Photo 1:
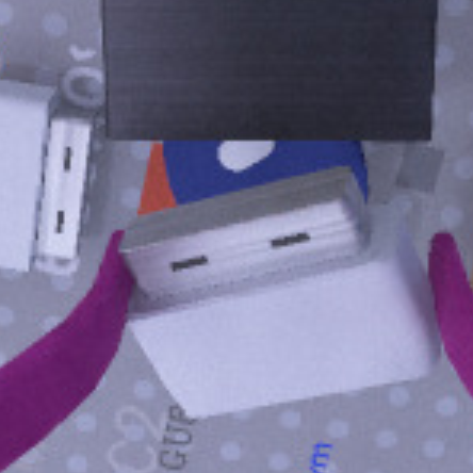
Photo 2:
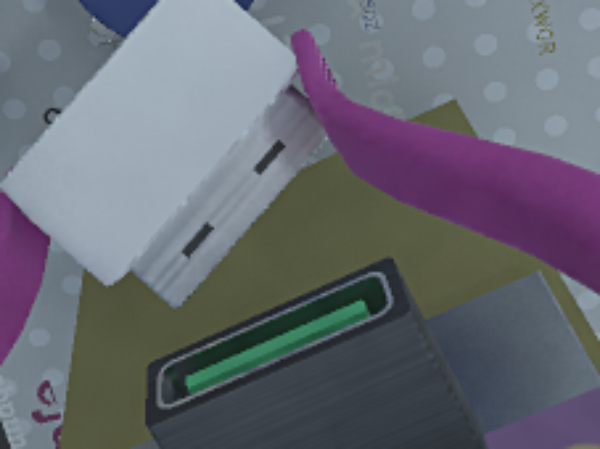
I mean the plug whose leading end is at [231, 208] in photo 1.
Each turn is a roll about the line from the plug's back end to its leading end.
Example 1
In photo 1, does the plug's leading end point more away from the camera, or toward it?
Toward
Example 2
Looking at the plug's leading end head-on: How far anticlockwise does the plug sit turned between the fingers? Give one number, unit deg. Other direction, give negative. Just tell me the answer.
-9
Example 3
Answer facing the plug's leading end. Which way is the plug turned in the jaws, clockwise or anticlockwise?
Clockwise
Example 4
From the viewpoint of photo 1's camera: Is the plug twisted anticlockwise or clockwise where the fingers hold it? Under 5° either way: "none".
Clockwise
